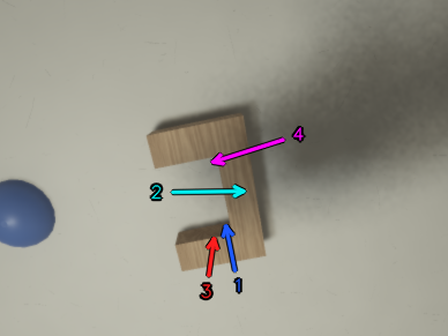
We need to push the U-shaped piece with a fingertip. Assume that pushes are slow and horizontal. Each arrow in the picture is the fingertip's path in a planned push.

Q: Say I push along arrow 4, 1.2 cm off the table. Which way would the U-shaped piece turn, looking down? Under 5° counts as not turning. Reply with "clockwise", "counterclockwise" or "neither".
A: counterclockwise
